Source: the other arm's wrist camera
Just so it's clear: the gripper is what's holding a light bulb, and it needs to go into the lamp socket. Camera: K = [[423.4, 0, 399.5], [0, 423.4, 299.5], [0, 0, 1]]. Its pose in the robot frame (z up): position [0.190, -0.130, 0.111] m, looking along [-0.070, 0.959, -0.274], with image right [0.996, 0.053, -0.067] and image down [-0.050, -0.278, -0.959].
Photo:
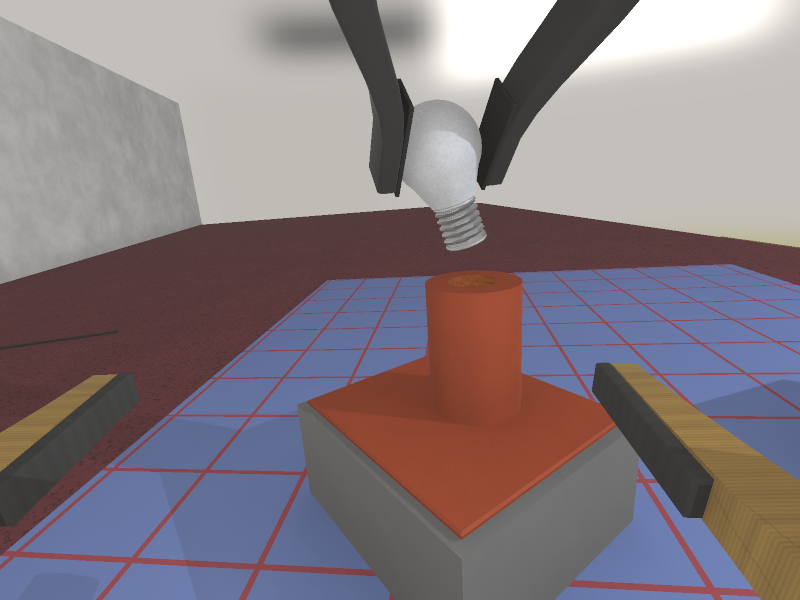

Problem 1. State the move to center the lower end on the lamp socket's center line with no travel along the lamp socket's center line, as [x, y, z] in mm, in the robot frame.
[0.6, -11.2, 0.0]
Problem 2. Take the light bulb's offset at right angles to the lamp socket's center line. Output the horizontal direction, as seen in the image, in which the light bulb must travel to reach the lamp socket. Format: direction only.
right
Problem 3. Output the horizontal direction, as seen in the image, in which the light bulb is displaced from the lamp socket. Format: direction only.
left
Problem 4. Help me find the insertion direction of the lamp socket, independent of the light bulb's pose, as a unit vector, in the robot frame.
[0.00, 0.00, -1.00]
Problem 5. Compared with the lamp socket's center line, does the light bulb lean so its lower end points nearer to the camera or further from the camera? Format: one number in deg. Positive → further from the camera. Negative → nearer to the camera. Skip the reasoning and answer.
7
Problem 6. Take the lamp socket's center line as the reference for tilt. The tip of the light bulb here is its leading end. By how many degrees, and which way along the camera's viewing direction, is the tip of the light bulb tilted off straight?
7° away from the camera
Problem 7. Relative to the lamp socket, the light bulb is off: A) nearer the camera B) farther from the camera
B
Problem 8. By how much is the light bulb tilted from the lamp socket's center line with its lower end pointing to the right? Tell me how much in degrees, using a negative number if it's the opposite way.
16
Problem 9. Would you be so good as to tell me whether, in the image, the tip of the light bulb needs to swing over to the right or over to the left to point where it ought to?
It needs to swing 16° over to the left.
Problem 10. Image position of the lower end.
[466, 242]
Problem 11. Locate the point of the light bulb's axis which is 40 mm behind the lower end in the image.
[425, 116]
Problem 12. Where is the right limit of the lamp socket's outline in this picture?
[498, 280]
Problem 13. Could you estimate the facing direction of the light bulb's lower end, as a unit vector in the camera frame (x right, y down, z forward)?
[0.35, 0.87, 0.33]
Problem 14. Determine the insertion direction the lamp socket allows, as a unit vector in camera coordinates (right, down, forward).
[0.07, 0.96, 0.27]
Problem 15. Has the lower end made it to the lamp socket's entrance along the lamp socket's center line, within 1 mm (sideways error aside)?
no
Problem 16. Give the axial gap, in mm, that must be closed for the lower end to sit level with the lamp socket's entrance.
10.1 mm
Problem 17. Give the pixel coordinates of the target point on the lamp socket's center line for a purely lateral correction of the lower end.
[472, 248]
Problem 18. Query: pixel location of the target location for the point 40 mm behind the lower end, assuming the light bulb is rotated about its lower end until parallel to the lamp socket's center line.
[463, 108]
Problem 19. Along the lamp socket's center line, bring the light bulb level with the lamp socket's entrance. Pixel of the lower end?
[467, 273]
